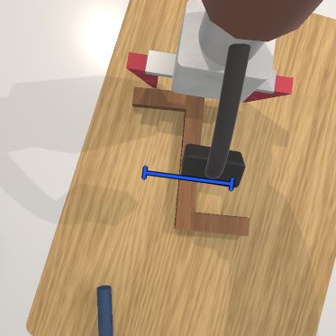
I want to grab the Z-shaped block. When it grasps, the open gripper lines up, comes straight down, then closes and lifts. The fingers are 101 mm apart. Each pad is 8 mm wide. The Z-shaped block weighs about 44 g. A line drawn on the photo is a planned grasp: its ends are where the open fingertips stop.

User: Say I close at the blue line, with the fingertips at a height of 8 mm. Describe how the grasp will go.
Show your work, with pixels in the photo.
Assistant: Open fingertips: (144, 172) and (231, 184)
Way in: clear.
The fingers overlap it by 5 mm from their tips.
Width at the pads: 19 mm
Once gripped, the pads press on it head-on.
Weight: about 44 g
Center of mass: (189, 160), 20 mm horizontally from the middle of where it's gripped
The pads can hold that.
Answer: It's held firmly, and lifts cleanly.
